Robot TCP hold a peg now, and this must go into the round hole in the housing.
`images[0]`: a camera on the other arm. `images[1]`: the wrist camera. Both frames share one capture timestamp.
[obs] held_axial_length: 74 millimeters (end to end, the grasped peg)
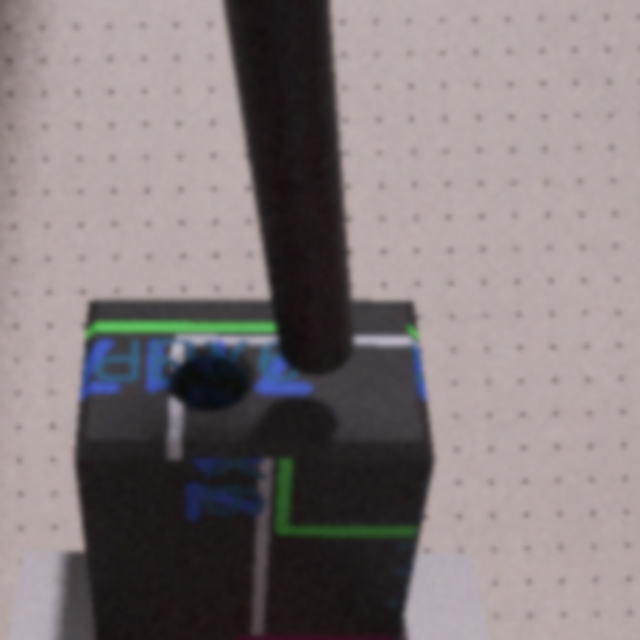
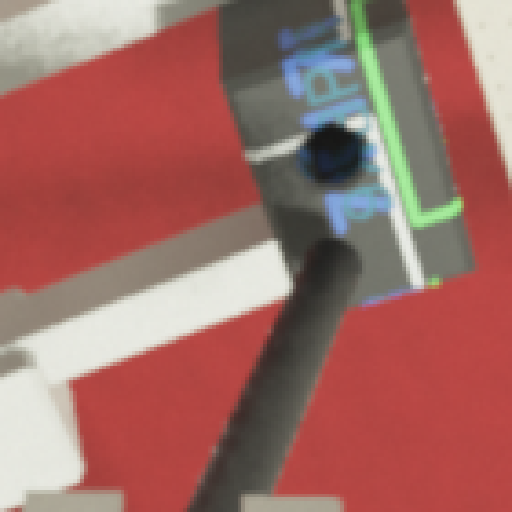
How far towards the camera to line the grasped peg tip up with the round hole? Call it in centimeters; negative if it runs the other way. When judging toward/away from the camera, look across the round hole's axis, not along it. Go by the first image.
-0.22

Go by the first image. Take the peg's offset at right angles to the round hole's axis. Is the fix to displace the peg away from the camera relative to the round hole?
Yes

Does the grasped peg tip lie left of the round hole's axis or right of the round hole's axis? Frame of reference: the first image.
right

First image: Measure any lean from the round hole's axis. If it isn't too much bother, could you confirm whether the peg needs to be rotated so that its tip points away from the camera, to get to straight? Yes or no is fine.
No

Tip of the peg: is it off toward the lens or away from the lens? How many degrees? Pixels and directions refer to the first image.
Away from the lens, 13°
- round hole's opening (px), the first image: [208, 378]
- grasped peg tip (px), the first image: [316, 343]
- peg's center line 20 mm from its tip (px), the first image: [294, 157]
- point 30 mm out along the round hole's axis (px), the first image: [208, 29]
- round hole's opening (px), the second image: [331, 157]
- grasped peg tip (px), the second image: [332, 265]
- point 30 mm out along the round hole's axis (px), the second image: [353, 310]
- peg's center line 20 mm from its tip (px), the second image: [292, 356]
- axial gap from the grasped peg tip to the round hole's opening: 0.60 cm
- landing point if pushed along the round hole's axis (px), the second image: [329, 236]
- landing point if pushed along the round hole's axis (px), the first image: [311, 400]
